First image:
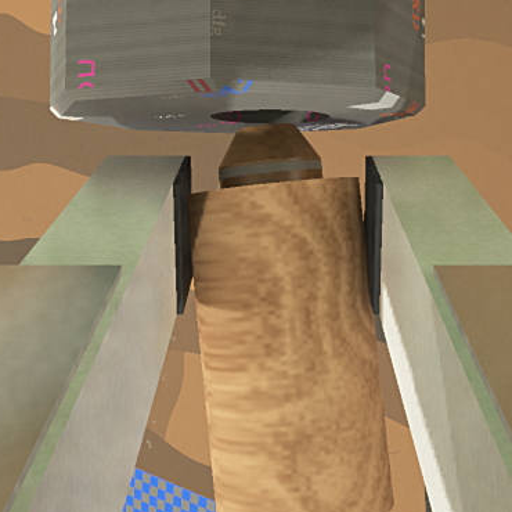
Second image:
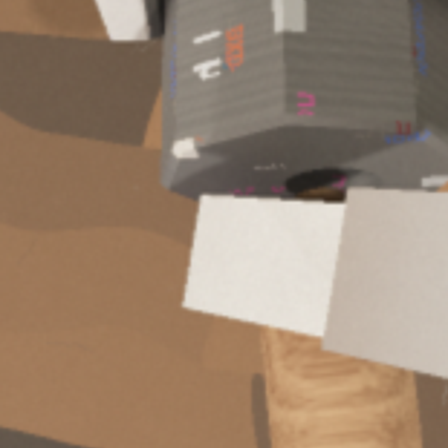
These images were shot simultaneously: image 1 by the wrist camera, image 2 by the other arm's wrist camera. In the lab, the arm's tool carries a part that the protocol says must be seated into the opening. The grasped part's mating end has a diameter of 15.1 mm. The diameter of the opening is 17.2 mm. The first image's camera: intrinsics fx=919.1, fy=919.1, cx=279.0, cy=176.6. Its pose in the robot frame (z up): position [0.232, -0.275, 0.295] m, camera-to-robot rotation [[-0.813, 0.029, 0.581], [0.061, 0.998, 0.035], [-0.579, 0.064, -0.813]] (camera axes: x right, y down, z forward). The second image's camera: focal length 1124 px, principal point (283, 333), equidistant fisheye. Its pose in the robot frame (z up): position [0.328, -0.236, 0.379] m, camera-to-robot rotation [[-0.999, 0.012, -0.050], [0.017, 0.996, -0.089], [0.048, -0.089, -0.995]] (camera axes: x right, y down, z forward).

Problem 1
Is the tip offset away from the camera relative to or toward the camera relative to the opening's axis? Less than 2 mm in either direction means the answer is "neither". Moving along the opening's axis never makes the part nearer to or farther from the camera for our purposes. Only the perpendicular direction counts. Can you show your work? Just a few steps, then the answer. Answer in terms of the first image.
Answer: The first image: tip at (265, 127), opening at (270, 116)
The second image: tip at (319, 194), opening at (333, 184)
Let g be the gap along the axis, d the offset away from the first image's camera, and s the offset to the right in the first image
s ≈ -0.6 mm
In the first image it looks 1.6 mm out along the axis: 0.99 g + 0.12 d = 1.6
In the second image it looks -2.5 mm across the axis (right is positive): -0.67 d + 0.74 s = -2.5
Solving: g = 1.2 mm, d = 3.1 mm
Answer: Away

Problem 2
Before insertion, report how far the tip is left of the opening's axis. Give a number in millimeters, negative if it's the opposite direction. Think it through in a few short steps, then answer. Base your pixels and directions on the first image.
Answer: Tip at (265, 127), opening at (270, 116)
Gap along the axis ≈ 1.2 mm
Pushed straight in, it lands at (266, 119)
Its miss has a component of 4.5 px left
Scale that way ≈ 6.93 px/mm
Offset = 4.5 / 6.93 = 0.6 mm
Answer: 0.6

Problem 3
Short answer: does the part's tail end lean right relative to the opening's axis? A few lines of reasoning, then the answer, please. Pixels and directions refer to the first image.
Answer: Tip at (265, 127)
50 mm back along its center line: (301, 473)
If it were straight, that would be at (265, 475)
The difference has a component of 36.0 px right
At about 6.98 px/mm, that's 36.0 / 6.98 = 5.2 mm
Its tail end leans asin(5.2 / 50) = 6° that way, so its tip points left
Answer: Yes
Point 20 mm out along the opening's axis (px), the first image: (270, 257)
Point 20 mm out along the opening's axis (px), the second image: (337, 295)
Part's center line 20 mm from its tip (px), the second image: (331, 306)
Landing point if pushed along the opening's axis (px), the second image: (319, 188)

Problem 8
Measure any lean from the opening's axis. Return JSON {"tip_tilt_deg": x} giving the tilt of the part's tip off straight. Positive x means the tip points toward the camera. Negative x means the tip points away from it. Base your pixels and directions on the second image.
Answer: {"tip_tilt_deg": 4}
